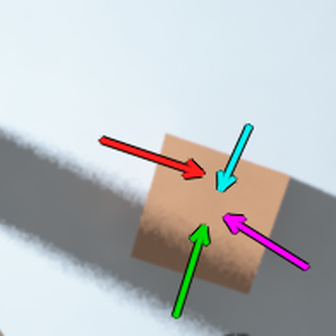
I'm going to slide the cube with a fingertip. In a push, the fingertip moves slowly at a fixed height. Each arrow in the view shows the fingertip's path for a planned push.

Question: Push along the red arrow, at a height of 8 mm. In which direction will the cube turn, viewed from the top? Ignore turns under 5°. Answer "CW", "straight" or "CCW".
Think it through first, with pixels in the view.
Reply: The push goes from (102, 140) to (200, 173).
In the view, it goes mostly right.
The center of mass is at (211, 210). Projected to the push's height, it's at (212, 206).
The push's line passes above the center of mass.
Pushing right, above the center of mass, turns it clockwise.
Answer: CW
